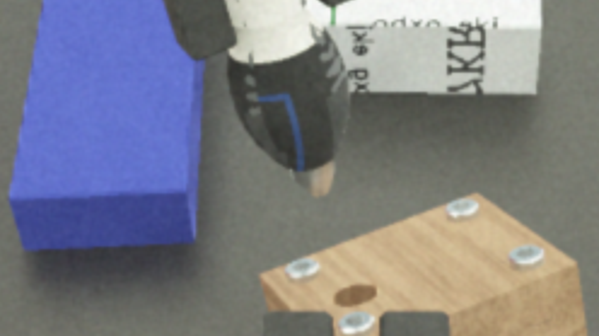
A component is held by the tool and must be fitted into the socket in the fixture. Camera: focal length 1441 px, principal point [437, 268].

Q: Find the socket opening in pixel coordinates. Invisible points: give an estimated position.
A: [354, 293]

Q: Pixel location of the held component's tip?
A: [319, 191]

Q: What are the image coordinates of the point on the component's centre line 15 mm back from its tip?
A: [294, 102]

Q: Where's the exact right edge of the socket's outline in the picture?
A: [376, 288]

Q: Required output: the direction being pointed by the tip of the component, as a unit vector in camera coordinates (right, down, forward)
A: [0.19, 0.80, 0.57]

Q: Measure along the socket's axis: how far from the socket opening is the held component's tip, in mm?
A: 17.0 mm

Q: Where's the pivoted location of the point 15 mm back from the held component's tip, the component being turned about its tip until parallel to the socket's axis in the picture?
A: [298, 96]

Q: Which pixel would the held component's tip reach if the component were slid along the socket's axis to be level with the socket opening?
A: [342, 290]

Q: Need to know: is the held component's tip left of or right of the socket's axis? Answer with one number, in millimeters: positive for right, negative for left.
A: -1.6

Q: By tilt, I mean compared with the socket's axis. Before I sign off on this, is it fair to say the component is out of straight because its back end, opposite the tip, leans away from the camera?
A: No

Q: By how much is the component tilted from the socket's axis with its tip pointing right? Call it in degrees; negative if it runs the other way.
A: 3

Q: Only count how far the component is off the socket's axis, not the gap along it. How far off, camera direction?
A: 1.7 mm too far from the camera.
